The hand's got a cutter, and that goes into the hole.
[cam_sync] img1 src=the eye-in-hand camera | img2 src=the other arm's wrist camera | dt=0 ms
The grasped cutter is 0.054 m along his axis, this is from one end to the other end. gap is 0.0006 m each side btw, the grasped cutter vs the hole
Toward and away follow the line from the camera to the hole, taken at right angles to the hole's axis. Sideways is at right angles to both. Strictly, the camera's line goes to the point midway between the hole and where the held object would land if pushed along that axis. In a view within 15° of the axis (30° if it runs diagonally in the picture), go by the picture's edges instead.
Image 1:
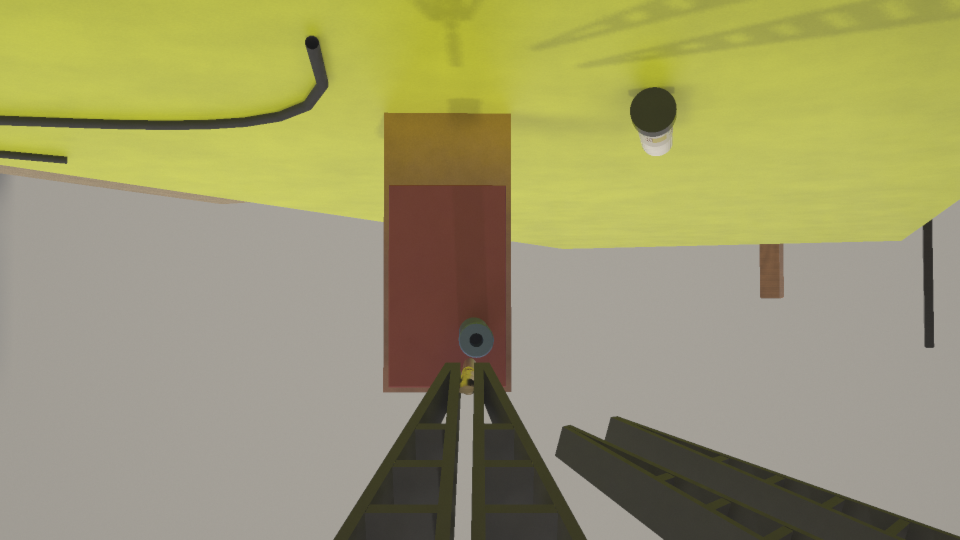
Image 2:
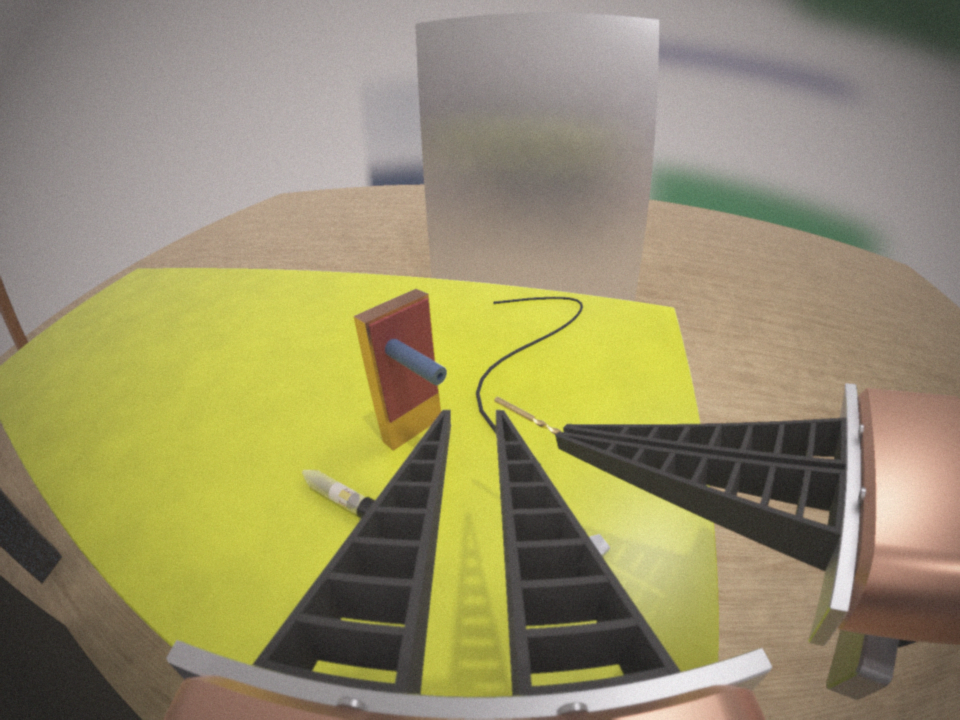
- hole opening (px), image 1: [476, 340]
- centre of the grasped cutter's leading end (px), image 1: [469, 364]
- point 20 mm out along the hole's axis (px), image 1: [477, 344]
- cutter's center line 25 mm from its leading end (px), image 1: [468, 374]
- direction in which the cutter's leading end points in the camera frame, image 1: [0.00, 0.03, 1.00]
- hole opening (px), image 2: [439, 376]
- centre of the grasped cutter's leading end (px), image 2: [495, 399]
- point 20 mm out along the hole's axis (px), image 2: [464, 391]
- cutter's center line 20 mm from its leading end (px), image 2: [526, 416]
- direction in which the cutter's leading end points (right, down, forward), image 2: [-0.74, -0.37, 0.56]
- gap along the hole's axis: 40.7 mm
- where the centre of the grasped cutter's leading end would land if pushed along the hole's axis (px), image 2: [442, 368]
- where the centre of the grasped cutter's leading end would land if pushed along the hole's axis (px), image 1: [468, 352]

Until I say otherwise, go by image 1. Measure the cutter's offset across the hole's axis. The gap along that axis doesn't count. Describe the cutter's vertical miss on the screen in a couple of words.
Too far down

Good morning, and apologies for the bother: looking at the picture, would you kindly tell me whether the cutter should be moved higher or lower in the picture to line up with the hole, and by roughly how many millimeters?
Higher, by 4.1 mm

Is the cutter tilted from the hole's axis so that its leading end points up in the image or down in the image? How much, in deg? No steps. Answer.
0°
